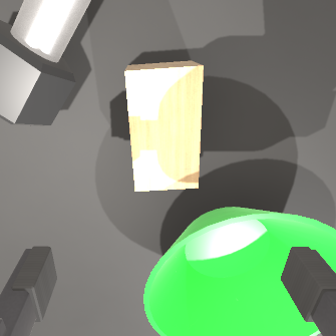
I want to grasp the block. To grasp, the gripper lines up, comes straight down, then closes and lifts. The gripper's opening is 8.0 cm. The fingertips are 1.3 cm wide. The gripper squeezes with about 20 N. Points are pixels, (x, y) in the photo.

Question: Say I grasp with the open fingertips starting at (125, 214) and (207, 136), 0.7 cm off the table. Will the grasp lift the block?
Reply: No
